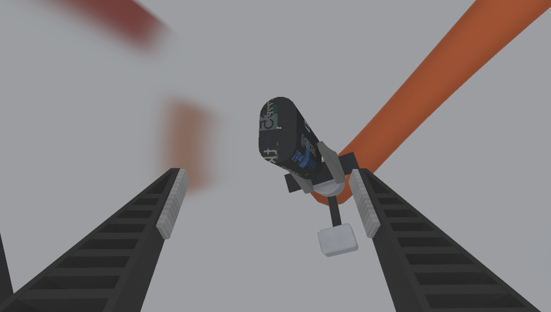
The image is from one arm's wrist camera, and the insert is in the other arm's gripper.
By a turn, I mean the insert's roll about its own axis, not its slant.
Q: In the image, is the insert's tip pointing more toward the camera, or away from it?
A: Toward

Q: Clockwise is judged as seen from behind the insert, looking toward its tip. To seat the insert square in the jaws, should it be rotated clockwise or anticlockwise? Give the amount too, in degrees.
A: 17° clockwise
